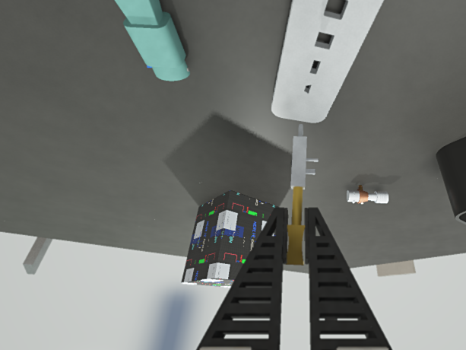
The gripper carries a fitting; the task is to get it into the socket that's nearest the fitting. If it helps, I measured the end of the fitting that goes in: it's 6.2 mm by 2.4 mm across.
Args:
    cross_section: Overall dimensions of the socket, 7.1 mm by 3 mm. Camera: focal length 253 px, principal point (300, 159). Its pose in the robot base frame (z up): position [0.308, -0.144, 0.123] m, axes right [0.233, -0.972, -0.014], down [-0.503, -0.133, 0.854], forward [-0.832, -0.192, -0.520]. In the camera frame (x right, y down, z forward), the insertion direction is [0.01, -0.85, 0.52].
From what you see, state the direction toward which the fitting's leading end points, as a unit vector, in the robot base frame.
[0.28, 0.04, -0.96]

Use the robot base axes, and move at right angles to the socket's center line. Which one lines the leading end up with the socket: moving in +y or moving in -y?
-y

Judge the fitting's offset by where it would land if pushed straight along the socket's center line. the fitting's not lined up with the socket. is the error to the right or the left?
to the left

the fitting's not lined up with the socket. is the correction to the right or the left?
to the right

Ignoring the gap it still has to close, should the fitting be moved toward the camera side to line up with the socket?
Yes

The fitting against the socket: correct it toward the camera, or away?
toward the camera

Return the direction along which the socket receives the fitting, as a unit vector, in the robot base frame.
[0.00, 0.00, -1.00]

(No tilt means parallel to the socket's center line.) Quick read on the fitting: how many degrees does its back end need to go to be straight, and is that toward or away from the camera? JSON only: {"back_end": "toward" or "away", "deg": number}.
{"back_end": "toward", "deg": 16.3}

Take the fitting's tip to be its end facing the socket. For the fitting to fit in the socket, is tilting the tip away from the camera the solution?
Yes

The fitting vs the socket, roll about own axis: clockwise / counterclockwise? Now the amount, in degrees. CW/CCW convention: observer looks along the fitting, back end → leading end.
Hard to tell from this view: somewhere between 6.0° clockwise and 25.0° counterclockwise. I'd look again from closer, or from another side.

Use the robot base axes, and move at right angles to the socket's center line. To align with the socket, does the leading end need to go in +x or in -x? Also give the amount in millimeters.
+x, 3.2 mm

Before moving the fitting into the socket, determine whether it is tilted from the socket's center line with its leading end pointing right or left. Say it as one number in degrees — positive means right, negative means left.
1.8

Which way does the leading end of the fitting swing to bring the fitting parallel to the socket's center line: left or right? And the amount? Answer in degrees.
left, 1.8°

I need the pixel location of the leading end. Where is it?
(300, 125)

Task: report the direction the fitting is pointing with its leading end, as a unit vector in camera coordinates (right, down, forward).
[0.04, -0.97, 0.26]

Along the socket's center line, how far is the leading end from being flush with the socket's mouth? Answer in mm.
25.7 mm

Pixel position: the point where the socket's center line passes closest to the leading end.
(307, 122)

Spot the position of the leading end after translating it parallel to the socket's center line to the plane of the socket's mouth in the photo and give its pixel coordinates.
(301, 92)
